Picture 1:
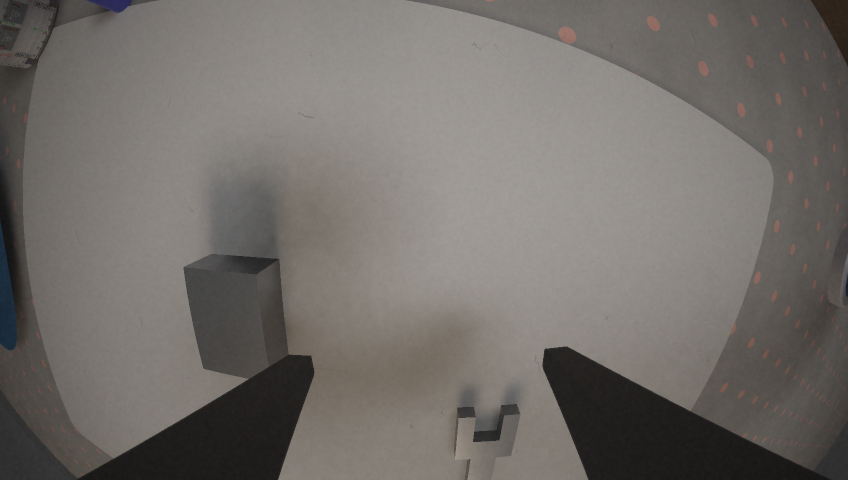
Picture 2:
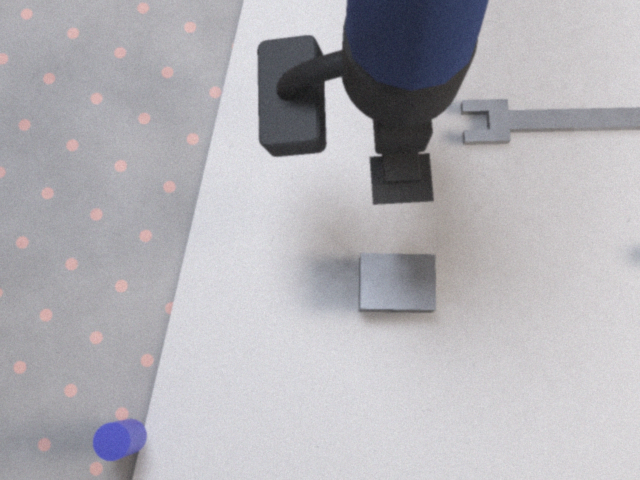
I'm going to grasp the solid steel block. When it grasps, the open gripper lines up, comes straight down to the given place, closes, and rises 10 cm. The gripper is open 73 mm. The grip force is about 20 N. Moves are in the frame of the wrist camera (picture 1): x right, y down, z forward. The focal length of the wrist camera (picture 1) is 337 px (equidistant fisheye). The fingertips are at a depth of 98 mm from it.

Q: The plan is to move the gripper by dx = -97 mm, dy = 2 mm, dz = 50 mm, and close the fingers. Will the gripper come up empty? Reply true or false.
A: false

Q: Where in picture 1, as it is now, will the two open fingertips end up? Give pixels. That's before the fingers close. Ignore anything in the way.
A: [181, 316] and [298, 324]

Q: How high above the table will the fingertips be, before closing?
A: 14 mm
